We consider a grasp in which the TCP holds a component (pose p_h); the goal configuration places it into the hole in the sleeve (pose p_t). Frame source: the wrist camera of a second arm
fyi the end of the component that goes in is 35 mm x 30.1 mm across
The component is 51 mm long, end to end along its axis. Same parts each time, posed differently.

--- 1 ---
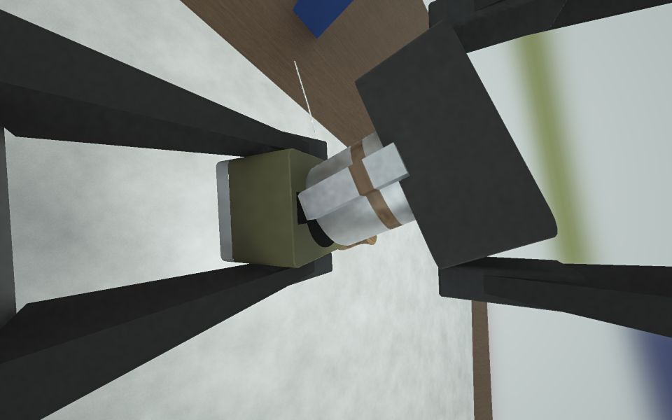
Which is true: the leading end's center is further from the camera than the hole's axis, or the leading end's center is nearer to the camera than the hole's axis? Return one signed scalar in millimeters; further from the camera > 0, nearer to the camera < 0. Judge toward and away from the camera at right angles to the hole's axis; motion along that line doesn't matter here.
-10

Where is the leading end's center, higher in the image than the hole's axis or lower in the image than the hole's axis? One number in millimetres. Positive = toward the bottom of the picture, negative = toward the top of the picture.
0
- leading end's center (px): [330, 206]
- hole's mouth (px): [326, 206]

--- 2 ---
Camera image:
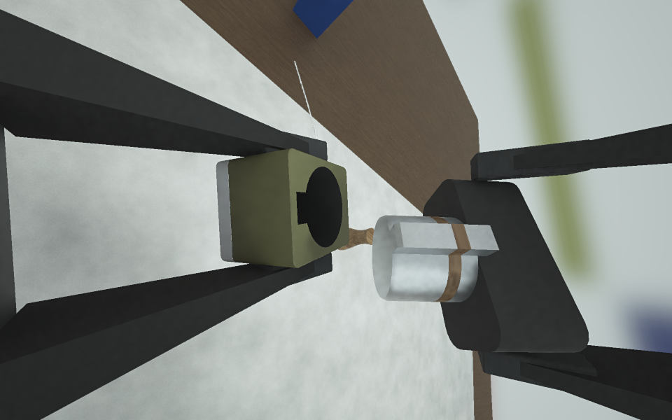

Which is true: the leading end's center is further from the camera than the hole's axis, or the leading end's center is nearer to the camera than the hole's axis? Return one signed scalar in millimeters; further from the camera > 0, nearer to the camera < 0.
0

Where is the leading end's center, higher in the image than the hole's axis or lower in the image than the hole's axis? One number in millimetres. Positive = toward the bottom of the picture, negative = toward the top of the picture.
19
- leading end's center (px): [380, 256]
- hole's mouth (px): [326, 206]

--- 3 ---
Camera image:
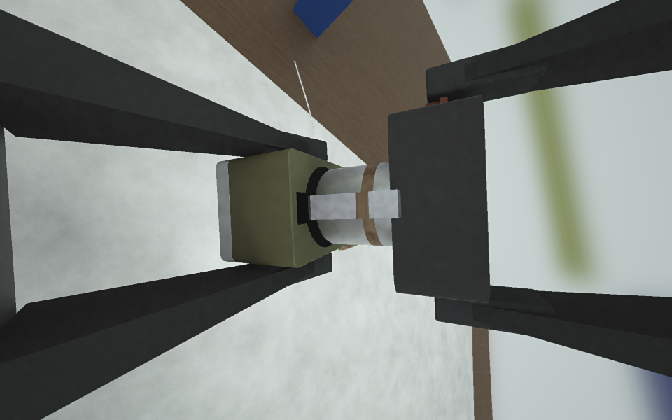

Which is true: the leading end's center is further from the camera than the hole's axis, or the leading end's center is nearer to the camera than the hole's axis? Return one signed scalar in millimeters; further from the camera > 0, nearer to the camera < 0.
0

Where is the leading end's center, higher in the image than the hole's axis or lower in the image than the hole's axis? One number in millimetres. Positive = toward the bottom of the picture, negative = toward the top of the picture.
0
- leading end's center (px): [332, 206]
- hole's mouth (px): [326, 206]

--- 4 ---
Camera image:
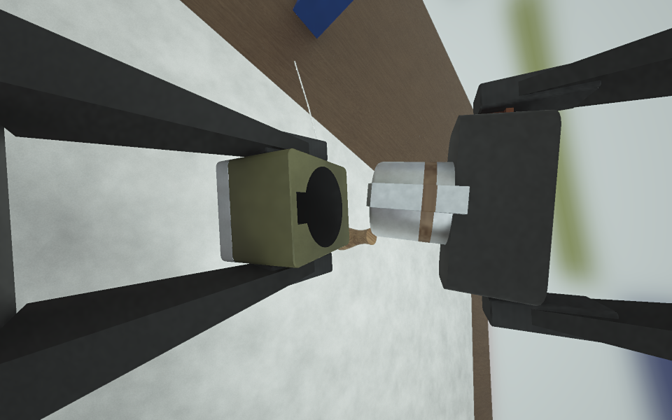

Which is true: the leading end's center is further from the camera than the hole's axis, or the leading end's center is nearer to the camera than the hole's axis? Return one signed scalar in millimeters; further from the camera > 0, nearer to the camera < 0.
8

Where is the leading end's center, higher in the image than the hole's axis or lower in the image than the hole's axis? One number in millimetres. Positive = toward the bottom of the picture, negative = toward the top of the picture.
-2
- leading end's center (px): [377, 199]
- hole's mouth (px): [326, 206]

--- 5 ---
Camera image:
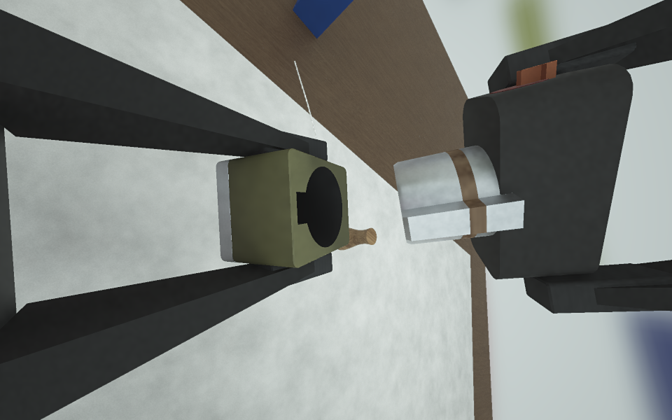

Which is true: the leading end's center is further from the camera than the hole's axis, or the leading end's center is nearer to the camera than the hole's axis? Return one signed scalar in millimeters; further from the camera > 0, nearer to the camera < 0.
2

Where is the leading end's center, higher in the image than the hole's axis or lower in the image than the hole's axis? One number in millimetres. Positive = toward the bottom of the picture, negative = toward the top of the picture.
0
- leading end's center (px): [400, 203]
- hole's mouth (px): [326, 206]

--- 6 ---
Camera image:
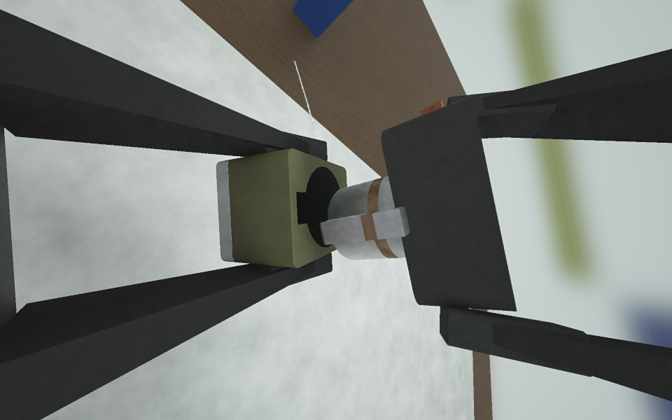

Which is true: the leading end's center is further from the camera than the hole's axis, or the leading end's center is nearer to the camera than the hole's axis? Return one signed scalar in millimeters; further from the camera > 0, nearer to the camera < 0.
5

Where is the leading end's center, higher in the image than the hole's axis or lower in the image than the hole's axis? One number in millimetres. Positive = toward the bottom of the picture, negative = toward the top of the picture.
7
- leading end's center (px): [348, 223]
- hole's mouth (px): [326, 206]
